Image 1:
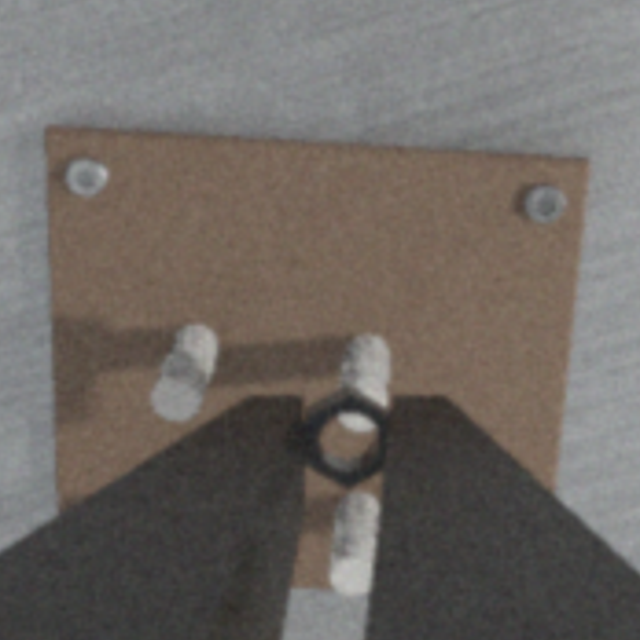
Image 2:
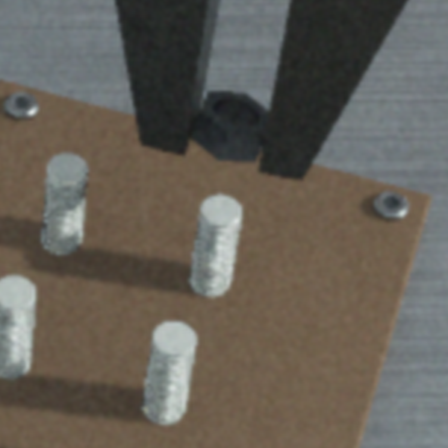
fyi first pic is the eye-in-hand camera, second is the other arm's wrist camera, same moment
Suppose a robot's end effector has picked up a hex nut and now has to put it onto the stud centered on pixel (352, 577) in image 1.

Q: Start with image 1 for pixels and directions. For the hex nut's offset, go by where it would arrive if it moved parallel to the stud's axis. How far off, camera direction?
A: 27.1 mm too close to the camera.

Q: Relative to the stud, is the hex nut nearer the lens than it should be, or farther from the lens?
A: Nearer

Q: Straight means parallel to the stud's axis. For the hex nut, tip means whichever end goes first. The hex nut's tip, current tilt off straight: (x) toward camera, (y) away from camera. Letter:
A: y

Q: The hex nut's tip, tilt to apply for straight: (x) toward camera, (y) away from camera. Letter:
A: x

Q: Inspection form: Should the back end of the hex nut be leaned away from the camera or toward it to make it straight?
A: The back end should be leaned 14.1° away from the camera.

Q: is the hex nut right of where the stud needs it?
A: no

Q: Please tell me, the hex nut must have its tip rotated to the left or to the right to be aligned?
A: To the right.

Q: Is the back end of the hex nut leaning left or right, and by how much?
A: Right, 6.0°
